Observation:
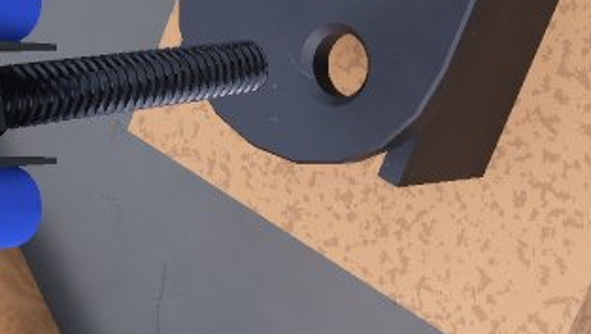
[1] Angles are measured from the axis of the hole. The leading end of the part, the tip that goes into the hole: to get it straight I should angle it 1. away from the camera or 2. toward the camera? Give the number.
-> 1
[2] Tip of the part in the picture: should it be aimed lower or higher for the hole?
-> lower
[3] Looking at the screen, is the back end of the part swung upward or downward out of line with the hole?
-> downward
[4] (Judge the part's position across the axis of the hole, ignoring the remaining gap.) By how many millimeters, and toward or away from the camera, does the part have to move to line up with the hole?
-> 5 mm toward the camera.
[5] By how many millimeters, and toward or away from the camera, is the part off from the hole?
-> 5 mm away from the camera.
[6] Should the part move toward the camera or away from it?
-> toward
